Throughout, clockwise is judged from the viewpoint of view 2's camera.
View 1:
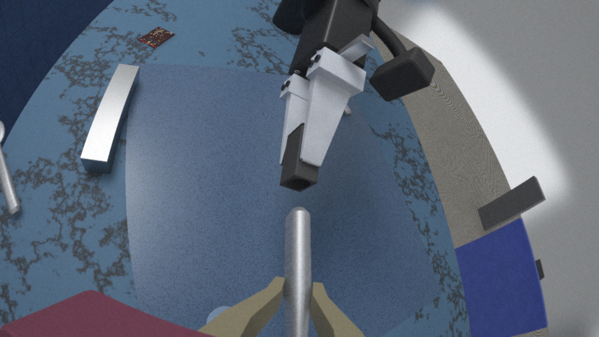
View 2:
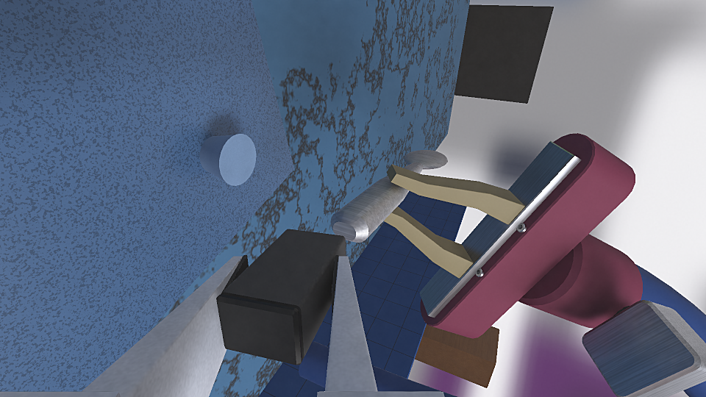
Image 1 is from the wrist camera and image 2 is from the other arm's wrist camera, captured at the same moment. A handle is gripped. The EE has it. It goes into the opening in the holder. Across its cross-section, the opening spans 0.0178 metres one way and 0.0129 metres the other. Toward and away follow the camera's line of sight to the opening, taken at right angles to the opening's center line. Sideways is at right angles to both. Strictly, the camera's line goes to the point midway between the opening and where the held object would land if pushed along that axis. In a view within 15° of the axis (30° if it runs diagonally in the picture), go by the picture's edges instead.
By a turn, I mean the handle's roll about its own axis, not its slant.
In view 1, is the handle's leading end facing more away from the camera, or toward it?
Away

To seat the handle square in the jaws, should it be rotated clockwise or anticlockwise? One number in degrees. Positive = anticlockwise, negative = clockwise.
-24

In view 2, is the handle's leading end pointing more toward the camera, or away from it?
Toward
